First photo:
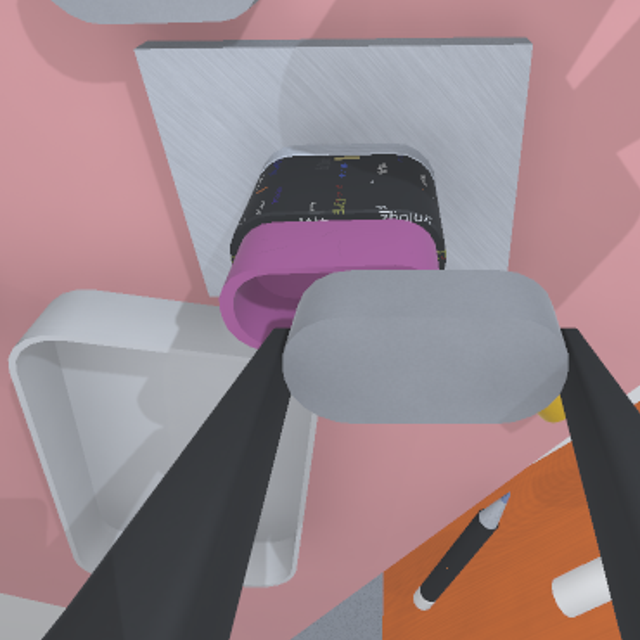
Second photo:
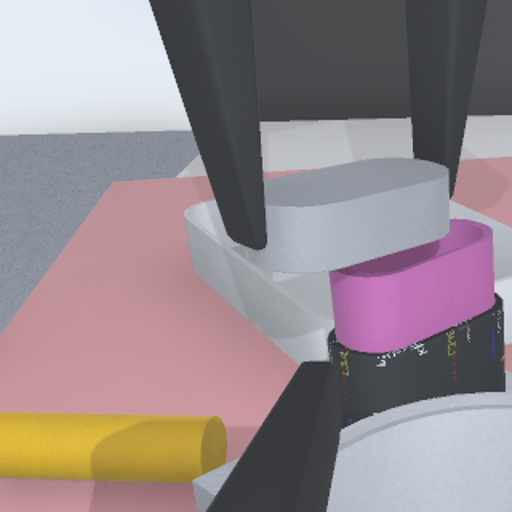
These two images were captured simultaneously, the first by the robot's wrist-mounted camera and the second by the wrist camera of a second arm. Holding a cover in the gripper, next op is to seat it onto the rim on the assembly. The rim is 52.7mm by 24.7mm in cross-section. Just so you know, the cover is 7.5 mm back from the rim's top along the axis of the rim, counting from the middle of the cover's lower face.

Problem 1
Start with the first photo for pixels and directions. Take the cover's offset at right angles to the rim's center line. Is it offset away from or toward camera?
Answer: Toward
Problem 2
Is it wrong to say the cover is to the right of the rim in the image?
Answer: No
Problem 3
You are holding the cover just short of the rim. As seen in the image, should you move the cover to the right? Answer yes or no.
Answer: No
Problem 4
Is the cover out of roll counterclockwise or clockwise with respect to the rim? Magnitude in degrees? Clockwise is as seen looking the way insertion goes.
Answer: 0 deg
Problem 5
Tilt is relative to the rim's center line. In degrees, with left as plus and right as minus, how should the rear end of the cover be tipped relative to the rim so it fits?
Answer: -3°
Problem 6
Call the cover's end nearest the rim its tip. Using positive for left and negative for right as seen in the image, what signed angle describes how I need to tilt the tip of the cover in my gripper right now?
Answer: 3°
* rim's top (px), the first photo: (333, 310)
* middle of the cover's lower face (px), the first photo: (425, 324)
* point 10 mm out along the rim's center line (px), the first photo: (329, 337)
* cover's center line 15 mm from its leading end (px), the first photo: (425, 369)
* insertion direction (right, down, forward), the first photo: [-0.05, -0.62, 0.78]
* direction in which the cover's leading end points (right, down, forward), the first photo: [0.00, -0.62, 0.78]
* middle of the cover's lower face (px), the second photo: (352, 241)
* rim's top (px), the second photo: (413, 245)
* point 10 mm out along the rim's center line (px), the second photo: (411, 211)
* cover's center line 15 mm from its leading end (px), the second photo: (350, 185)
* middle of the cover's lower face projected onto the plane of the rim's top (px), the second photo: (355, 268)
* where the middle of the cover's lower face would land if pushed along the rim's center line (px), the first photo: (423, 305)
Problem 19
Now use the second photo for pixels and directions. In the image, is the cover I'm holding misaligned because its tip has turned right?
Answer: No
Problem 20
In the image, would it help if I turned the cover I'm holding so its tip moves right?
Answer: Yes
